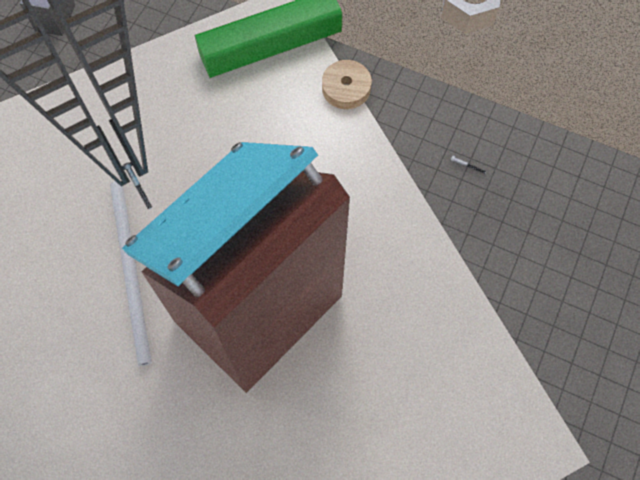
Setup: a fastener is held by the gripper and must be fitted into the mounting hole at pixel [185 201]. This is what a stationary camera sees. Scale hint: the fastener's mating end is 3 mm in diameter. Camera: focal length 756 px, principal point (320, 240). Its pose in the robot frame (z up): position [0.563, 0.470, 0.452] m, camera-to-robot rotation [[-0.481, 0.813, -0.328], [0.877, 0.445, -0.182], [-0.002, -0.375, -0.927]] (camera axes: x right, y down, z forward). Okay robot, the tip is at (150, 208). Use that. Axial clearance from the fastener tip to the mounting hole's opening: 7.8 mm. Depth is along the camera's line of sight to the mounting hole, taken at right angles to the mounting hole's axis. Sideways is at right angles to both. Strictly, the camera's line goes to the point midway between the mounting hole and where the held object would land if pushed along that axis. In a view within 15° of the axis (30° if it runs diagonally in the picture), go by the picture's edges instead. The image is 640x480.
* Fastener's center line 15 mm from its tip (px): (135, 181)
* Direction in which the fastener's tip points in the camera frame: [0.37, 0.83, 0.41]
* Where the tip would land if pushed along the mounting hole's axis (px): (160, 219)

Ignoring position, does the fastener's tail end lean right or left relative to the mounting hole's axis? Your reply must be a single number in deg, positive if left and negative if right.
-11.5

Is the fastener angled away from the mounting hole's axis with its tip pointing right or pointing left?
Left

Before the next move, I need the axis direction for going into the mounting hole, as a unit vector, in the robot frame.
[0.19, 0.73, -0.66]

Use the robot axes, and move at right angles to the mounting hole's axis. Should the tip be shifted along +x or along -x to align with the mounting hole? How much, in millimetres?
13.2 mm -x

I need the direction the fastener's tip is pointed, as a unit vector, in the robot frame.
[0.36, 0.62, -0.69]
